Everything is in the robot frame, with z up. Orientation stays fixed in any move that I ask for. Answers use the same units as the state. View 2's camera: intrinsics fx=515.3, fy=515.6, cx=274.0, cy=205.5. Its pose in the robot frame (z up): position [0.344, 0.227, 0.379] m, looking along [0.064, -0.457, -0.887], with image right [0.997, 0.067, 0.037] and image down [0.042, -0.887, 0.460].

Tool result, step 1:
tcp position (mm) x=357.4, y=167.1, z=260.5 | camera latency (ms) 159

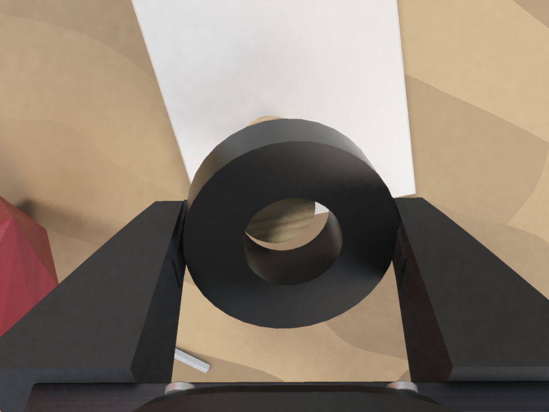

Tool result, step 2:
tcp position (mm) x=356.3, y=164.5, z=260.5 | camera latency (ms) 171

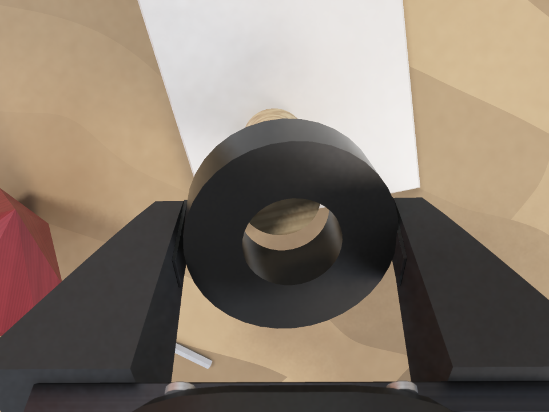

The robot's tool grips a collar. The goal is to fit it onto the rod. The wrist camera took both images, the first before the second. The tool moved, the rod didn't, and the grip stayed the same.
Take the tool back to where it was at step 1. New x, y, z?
x=357.4, y=167.1, z=260.5
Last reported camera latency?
171 ms
